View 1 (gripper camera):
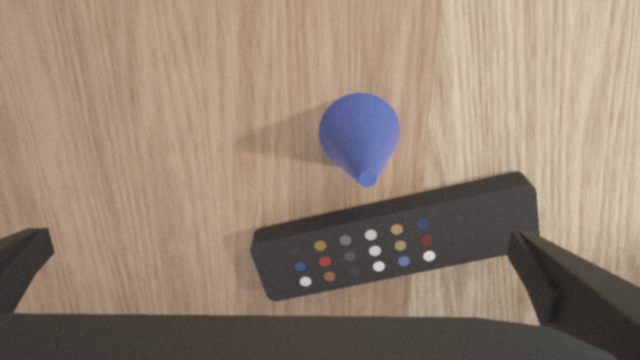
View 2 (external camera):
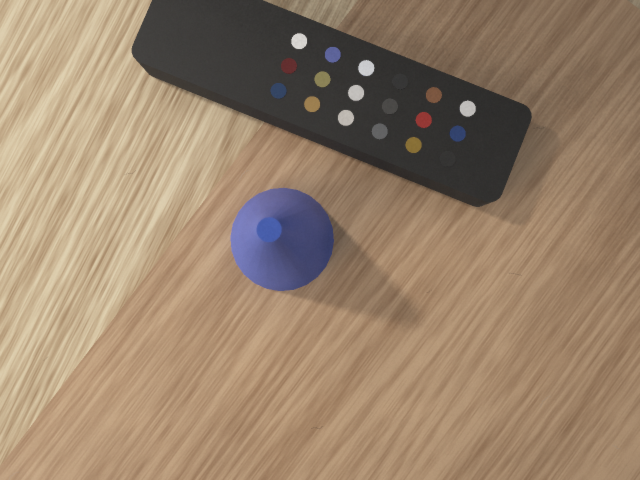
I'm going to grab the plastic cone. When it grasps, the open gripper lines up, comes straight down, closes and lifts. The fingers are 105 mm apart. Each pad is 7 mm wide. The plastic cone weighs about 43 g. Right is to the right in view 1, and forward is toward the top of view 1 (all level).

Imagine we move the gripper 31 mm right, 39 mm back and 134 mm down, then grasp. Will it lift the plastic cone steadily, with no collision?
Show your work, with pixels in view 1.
Open fingertips: [262, 161] and [470, 162]
Their height above the table: 48 mm
Way in: clear.
The fingers overlap it by 17 mm from their tips.
Width at the pads: 18 mm
Once gripped, the pads press on it about 15° from head-on.
Weight: about 43 g
Center of mass: [361, 144], 2 mm horizontally from the middle of where it's gripped
The pads can hold that.
Answer: Yes

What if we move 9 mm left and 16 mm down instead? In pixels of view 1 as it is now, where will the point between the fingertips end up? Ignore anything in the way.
[248, 206]

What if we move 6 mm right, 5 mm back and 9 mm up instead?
[303, 285]

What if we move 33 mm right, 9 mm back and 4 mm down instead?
[419, 263]

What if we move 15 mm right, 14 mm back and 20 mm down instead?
[342, 245]

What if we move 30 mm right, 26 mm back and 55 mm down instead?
[380, 219]

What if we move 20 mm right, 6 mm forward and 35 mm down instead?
[358, 159]

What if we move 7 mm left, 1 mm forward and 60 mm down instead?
[273, 141]

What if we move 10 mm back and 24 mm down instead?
[287, 226]
